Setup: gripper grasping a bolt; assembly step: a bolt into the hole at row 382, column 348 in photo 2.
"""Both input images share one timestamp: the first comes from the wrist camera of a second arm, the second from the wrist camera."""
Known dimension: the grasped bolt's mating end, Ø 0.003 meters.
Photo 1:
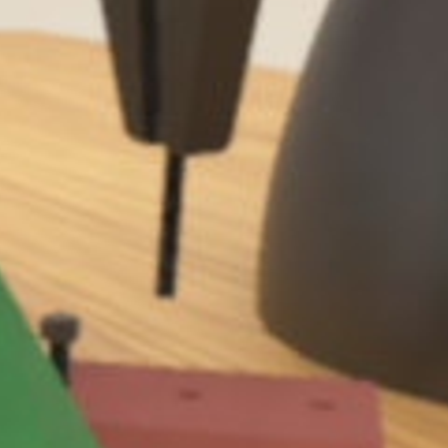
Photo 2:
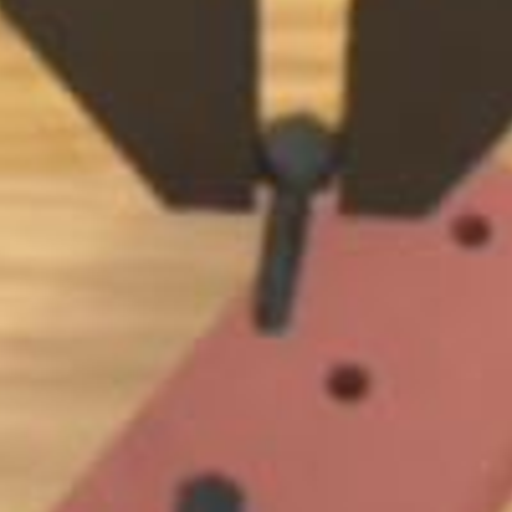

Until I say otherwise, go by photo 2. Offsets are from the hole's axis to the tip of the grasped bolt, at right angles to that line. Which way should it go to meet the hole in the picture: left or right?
Right

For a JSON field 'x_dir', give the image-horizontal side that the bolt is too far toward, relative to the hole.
left

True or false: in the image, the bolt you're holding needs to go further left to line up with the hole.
False

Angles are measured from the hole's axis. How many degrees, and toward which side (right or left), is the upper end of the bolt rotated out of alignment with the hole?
4° to the right

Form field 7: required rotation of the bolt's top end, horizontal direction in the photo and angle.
Left, 4°

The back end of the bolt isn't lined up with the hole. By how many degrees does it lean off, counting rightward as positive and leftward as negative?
+4°

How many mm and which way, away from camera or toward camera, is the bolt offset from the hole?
1.0 mm toward the camera.
